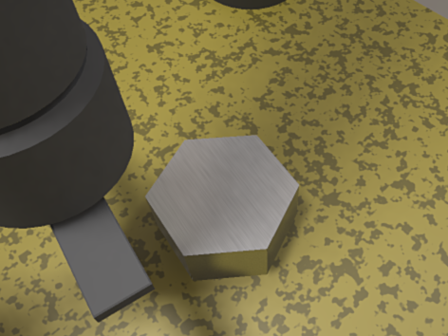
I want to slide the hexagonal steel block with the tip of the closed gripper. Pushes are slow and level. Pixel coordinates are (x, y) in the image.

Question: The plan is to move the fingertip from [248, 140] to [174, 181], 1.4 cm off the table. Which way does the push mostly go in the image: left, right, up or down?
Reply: left

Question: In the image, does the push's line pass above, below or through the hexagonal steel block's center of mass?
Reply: Above it

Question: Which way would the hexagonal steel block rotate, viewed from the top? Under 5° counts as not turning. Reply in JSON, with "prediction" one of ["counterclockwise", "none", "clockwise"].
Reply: {"prediction": "counterclockwise"}
